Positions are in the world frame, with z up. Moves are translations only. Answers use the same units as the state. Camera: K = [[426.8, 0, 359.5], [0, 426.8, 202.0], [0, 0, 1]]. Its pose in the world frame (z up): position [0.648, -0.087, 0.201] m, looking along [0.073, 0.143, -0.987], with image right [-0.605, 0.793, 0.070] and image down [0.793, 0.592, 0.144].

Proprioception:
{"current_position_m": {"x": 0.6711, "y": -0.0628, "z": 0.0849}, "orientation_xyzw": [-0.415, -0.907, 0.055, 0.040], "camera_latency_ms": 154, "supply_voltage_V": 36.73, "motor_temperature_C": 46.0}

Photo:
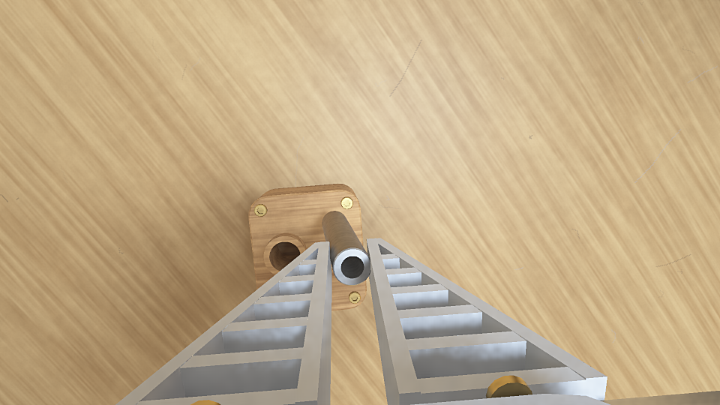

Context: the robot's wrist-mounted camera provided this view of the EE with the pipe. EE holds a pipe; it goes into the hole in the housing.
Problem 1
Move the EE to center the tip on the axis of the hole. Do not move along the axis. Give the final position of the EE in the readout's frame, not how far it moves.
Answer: {"x": 0.6949, "y": -0.0696, "z": 0.0849}
